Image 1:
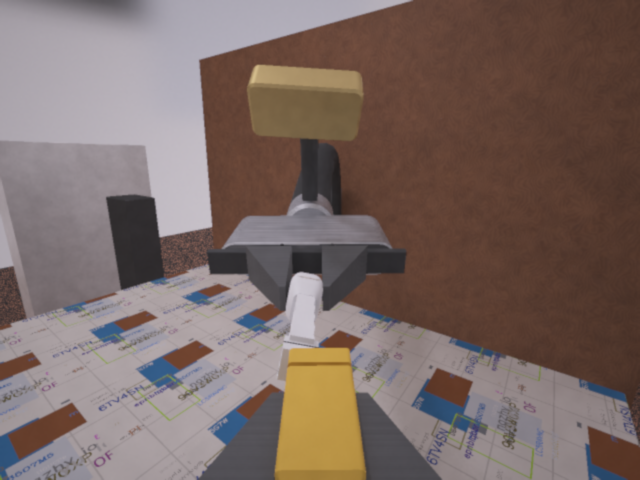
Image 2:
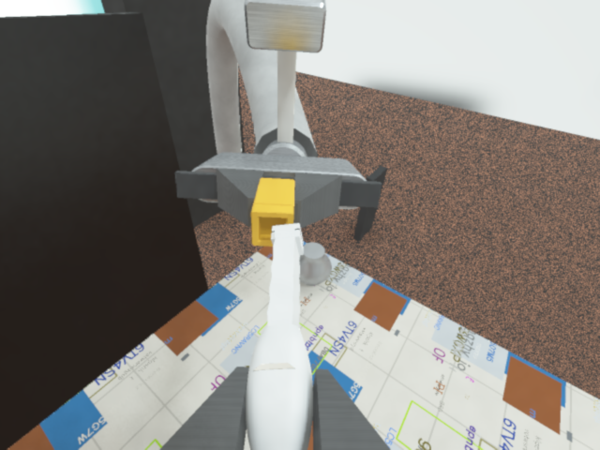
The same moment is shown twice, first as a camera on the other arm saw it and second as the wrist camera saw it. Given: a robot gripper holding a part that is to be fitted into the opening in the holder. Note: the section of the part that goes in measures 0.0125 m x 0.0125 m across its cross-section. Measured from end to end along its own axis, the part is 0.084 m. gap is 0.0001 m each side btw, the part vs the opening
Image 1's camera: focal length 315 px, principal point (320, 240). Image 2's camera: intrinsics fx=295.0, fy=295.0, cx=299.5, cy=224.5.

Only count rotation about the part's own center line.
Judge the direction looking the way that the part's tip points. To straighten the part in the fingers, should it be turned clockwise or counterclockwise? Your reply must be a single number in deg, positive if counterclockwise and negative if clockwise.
-11.7
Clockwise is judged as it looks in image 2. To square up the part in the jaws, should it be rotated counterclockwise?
no
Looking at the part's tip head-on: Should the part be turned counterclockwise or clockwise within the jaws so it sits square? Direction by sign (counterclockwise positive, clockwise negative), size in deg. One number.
+11.7
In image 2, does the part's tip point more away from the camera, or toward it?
away
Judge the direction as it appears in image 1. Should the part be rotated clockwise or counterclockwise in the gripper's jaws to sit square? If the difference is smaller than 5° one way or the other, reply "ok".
counterclockwise
